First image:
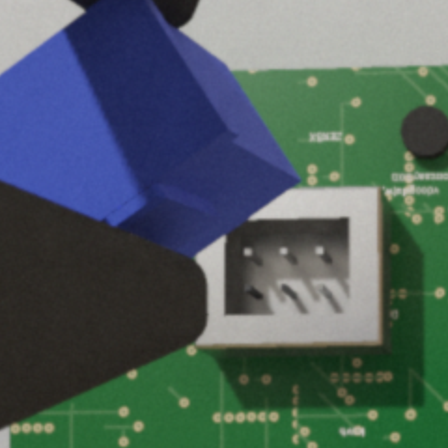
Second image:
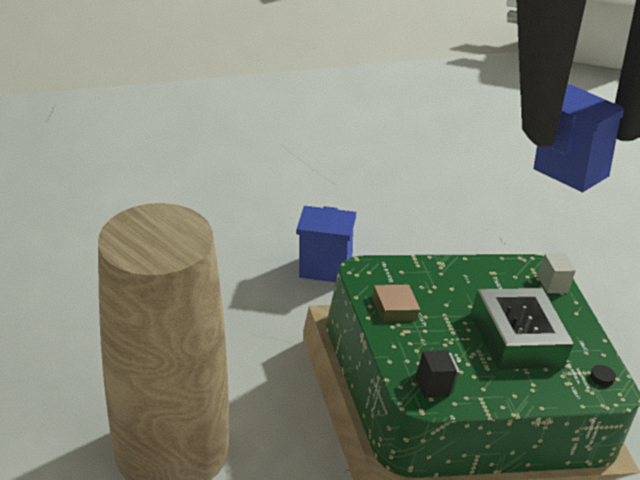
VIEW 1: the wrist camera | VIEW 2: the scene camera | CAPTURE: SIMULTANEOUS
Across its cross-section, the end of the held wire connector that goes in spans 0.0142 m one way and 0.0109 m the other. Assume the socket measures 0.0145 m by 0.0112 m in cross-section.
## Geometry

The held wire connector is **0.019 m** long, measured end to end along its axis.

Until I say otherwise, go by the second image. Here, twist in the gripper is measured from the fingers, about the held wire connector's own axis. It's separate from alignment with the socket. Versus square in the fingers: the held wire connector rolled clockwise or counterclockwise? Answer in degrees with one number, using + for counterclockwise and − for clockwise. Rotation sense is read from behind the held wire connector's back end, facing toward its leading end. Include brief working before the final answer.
Across its leading end, its midline runs from (546,162) to (596,185)
Square in the fingers, that would run from (559,158) to (583,189)
So it's rolled about 32° counterclockwise
Answer: 32
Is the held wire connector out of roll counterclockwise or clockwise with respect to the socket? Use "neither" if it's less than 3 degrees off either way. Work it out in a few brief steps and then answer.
Across its leading end, its midline runs from (546,162) to (596,185)
Matched to the socket, that would run from (559,158) to (583,189)
So it's rolled about 32° counterclockwise
Answer: Counterclockwise
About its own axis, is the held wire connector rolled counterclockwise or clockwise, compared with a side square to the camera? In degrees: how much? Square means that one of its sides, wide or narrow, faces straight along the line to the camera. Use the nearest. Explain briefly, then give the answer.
Across its leading end, its midline runs from (546,162) to (596,185)
Square to the camera, that would run from (540,169) to (601,178)
So it's rolled about 30° clockwise
Answer: Clockwise, 30 degrees
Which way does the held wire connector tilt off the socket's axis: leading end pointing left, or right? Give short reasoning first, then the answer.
Leading end at (571,173)
10 mm back along its center line: (577,136)
If it were straight, that would be at (583,138)
The difference has a component of 6.0 px left
At about 4.39 px/mm, that's 6.0 / 4.39 = 1.4 mm
Its back end leans asin(1.4 / 10) = 8° that way, so its leading end points right
Answer: Right
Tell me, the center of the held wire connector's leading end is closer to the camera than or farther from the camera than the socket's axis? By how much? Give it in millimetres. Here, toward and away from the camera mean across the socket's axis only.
Closer, 3.7 mm
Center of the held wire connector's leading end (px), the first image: (191,175)
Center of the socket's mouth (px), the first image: (286,266)
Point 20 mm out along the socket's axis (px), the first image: (242,224)
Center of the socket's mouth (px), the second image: (525,315)
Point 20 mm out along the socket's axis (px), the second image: (546,252)
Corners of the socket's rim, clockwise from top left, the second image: (495,297), (535,296), (555,333), (515,334)
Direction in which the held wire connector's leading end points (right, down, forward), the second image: [-0.06, 0.84, 0.55]
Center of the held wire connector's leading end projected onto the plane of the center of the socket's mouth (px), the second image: (520,322)
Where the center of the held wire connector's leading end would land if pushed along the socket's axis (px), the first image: (310,287)
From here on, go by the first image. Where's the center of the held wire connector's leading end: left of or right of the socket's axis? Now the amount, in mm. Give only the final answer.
Right, 2.8 mm
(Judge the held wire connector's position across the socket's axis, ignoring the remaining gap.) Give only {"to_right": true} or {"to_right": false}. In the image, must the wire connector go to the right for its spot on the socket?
{"to_right": false}
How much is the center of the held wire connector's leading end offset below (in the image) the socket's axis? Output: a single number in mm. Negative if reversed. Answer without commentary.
2.5
